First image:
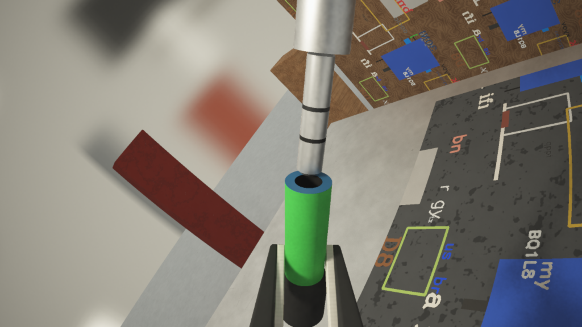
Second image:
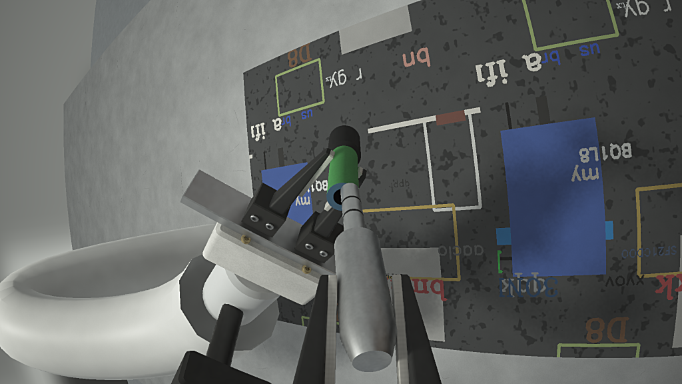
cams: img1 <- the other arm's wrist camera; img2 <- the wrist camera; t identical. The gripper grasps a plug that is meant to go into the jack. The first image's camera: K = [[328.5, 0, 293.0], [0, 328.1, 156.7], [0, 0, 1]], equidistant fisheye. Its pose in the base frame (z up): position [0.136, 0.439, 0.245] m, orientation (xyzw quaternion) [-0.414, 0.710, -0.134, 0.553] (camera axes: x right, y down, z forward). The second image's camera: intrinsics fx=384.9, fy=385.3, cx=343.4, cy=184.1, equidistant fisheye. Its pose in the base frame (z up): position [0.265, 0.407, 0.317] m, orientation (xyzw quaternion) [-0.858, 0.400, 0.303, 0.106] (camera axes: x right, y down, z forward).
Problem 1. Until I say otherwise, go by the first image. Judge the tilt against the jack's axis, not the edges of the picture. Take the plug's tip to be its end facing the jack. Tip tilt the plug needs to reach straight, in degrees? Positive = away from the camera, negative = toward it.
+2°
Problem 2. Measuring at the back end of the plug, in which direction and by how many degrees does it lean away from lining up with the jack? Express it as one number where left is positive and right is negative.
-4°
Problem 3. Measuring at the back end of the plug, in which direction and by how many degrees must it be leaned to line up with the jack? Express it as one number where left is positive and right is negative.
+4°
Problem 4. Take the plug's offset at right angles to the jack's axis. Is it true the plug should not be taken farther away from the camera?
Yes
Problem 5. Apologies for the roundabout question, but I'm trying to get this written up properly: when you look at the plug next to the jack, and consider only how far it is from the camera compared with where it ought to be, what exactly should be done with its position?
Move it closer to the camera
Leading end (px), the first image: (309, 172)
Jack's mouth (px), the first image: (308, 181)
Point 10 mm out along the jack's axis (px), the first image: (310, 142)
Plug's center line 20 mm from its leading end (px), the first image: (317, 93)
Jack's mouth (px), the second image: (342, 197)
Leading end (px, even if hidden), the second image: (349, 189)
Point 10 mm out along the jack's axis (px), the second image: (342, 213)
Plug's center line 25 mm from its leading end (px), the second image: (355, 234)
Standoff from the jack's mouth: 0.3 mm
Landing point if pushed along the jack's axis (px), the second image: (349, 189)
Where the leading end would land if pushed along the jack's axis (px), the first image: (309, 173)
